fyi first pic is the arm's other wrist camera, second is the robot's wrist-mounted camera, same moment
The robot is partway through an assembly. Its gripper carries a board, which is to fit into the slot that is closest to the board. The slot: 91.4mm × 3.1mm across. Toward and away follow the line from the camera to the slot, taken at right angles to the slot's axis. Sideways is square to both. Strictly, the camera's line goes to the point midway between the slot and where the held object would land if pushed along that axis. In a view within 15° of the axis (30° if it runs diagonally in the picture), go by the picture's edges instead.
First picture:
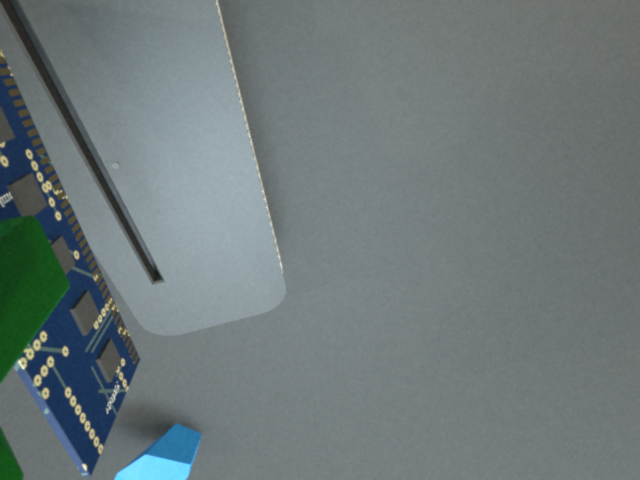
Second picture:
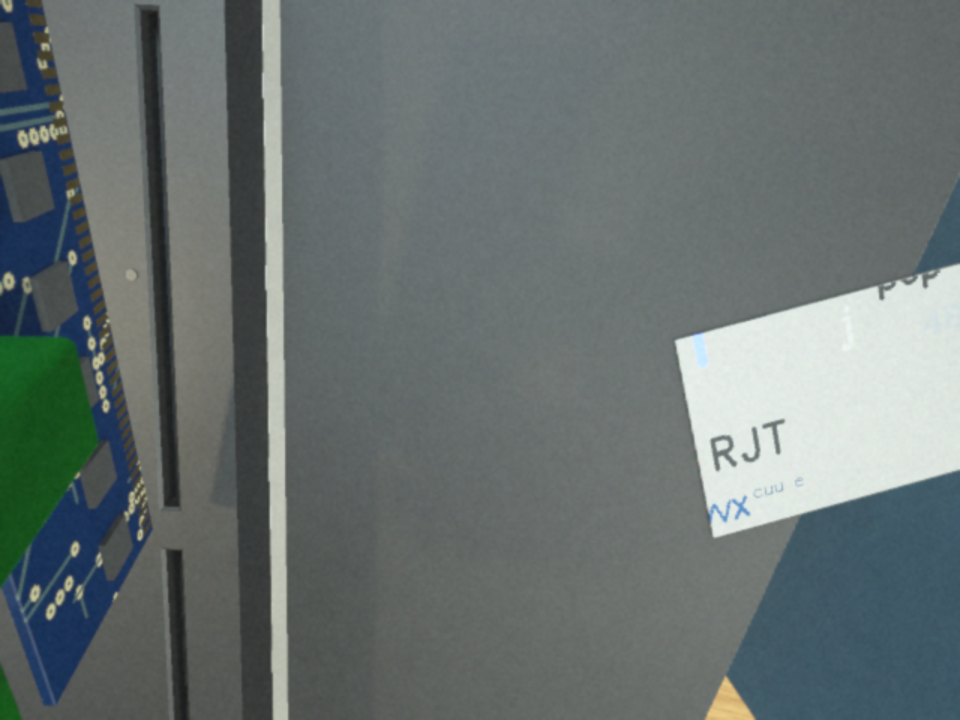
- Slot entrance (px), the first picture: (97, 169)
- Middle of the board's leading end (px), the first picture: (71, 212)
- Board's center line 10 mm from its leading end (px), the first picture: (50, 230)
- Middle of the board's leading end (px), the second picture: (99, 295)
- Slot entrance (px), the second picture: (159, 276)
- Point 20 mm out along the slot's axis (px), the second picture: (94, 283)
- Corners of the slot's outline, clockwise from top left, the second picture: (138, 13), (156, 14), (177, 504), (161, 503)
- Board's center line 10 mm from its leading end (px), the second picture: (66, 321)
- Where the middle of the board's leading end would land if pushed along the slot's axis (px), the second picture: (169, 285)
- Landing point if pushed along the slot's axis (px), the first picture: (87, 165)

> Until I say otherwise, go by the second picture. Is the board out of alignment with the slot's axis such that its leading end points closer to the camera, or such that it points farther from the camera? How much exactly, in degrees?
4° farther

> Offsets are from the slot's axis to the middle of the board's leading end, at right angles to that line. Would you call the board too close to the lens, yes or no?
Yes

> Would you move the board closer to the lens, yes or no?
No

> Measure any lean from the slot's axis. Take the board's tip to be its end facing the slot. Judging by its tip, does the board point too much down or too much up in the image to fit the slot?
up
